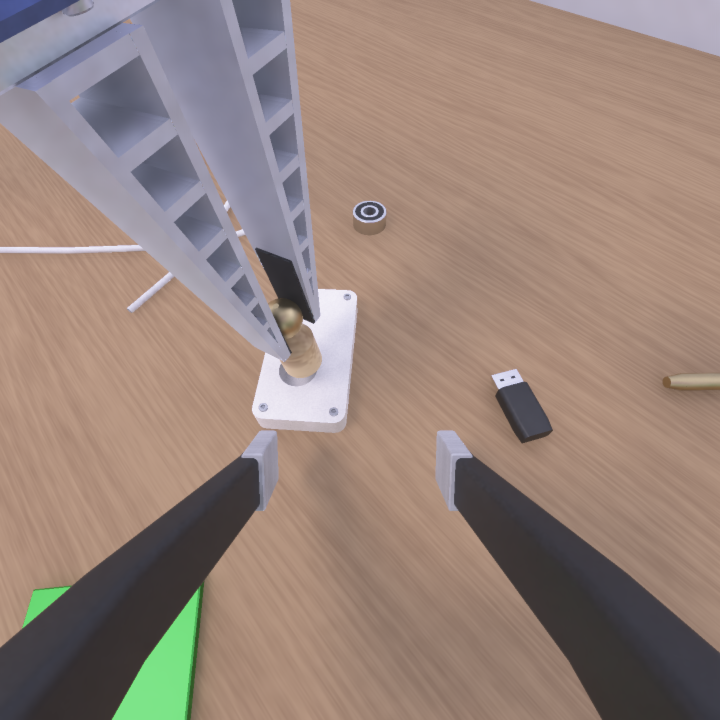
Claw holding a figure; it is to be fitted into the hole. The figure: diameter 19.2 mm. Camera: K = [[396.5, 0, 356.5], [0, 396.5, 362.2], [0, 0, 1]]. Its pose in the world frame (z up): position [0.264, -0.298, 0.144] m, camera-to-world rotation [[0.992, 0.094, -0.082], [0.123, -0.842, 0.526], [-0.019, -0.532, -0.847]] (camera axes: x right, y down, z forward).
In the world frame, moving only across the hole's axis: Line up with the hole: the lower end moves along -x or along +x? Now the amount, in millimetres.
3.6 mm -x
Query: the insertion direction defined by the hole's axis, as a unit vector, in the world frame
[0.00, 0.00, -1.00]
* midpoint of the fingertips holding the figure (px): [287, 331]
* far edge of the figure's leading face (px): [299, 347]
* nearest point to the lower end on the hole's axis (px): [295, 361]
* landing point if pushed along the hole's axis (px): [305, 369]
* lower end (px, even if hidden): [303, 361]
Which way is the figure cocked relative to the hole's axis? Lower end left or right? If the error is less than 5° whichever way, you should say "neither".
right
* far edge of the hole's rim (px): [294, 354]
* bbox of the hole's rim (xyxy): [278, 353, 317, 386]
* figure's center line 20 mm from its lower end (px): [291, 338]
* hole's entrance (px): [298, 369]
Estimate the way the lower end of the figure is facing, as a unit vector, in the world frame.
[0.12, 0.03, -0.99]
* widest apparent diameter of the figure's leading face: 37 px
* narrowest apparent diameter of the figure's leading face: 30 px
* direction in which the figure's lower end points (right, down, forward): [0.14, 0.51, 0.85]
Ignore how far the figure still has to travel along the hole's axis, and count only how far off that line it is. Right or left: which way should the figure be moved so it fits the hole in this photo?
left
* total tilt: 7.0°
